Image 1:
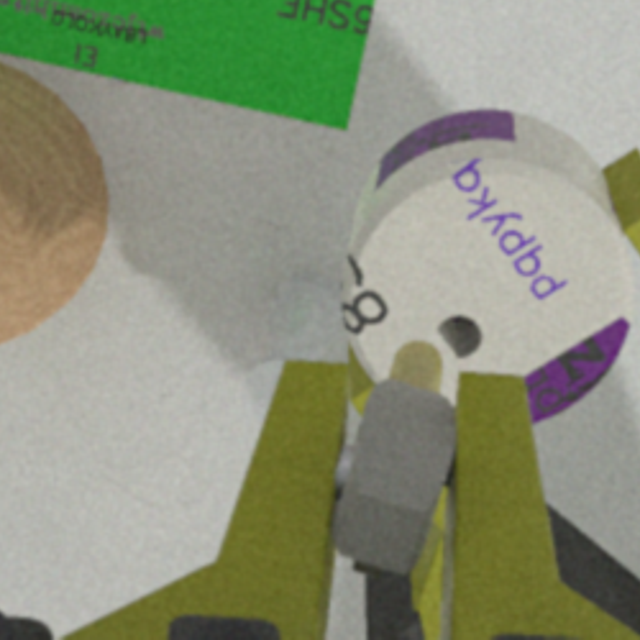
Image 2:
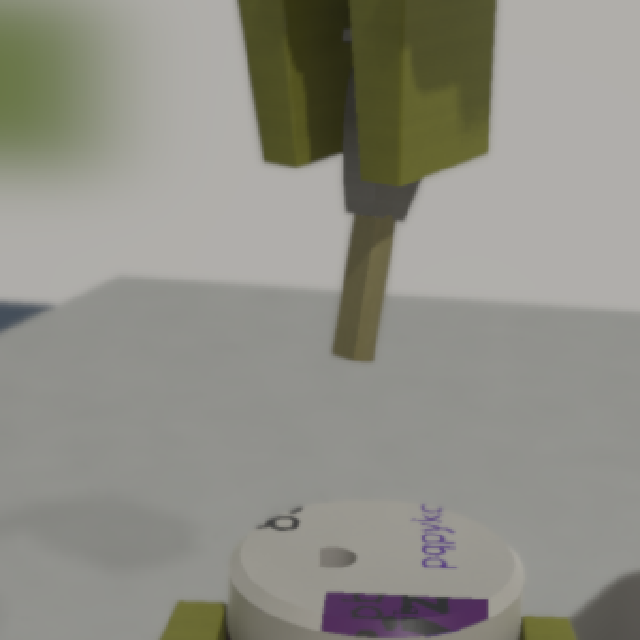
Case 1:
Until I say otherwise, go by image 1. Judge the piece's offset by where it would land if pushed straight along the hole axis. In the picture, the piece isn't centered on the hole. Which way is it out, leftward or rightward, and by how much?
Leftward, 4 mm

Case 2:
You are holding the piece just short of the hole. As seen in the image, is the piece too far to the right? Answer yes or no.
No

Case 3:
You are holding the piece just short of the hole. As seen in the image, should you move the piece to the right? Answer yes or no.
Yes

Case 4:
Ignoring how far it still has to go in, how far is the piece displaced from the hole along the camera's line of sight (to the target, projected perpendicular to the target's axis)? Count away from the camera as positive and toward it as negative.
-7 mm

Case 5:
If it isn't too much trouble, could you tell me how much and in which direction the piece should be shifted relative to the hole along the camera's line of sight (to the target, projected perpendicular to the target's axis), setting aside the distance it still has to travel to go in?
7 mm away from the camera

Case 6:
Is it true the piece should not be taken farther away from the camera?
No

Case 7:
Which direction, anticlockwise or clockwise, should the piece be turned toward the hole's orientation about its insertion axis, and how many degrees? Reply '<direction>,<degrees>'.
clockwise,39

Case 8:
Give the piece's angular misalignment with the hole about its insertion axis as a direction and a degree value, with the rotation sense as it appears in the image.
anticlockwise 39 deg

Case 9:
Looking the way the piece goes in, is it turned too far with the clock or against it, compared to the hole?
Against it

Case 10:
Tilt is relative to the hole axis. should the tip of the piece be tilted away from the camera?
no
